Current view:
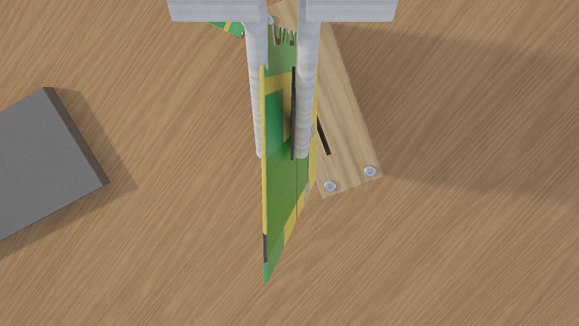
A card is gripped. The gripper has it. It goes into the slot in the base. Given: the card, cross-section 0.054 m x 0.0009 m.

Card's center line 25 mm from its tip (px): (306, 120)
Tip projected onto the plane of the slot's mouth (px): (312, 107)
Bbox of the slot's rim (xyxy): [283, 36, 331, 155]

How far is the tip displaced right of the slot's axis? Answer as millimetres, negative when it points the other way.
2.1

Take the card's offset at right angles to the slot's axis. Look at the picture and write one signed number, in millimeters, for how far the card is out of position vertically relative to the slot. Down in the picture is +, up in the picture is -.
+4.4 mm
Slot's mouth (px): (308, 97)
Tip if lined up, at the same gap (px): (310, 99)
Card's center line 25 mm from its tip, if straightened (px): (319, 115)

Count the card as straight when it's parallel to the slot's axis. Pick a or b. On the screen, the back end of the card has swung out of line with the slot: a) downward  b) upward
a

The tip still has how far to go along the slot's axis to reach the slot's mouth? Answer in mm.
Unclear from nearly end-on: roughly 14 to 35 mm. A look from the side would help.
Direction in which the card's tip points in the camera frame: [0.19, -0.28, 0.94]

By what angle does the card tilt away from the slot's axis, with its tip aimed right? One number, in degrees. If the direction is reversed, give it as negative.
10

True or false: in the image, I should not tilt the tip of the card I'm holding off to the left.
False
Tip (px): (315, 111)

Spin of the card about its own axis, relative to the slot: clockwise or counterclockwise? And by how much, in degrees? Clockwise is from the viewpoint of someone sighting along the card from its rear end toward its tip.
21° clockwise

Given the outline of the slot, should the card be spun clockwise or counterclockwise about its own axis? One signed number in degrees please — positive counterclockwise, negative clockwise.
21
